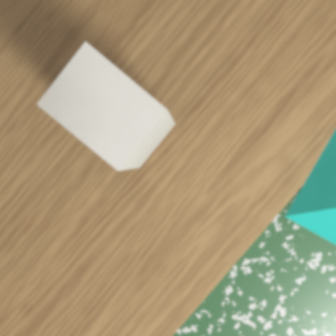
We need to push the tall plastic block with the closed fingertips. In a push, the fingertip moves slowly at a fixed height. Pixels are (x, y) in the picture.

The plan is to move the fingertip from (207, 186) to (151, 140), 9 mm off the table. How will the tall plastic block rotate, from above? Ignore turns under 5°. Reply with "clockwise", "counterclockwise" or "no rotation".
no rotation
